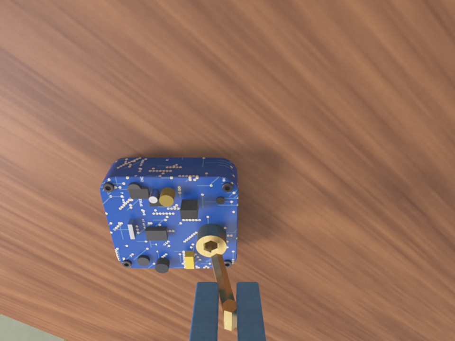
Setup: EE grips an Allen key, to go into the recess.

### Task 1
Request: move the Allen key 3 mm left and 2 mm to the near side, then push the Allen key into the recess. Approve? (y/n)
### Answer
No. Swing the Allen key's tail end 13° left, pivoting on its tip. Then make that move, and push it straight in.
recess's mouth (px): [211, 246]
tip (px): [216, 257]
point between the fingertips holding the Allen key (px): [227, 291]
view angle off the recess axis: 46°
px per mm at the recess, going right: 1.9
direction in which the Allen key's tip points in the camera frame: [-0.22, -0.55, 0.80]
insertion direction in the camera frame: [0.00, -0.55, 0.84]
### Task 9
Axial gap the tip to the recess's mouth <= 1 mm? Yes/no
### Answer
no
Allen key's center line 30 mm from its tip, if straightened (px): [214, 309]
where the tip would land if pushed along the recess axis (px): [216, 250]
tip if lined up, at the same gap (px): [210, 253]
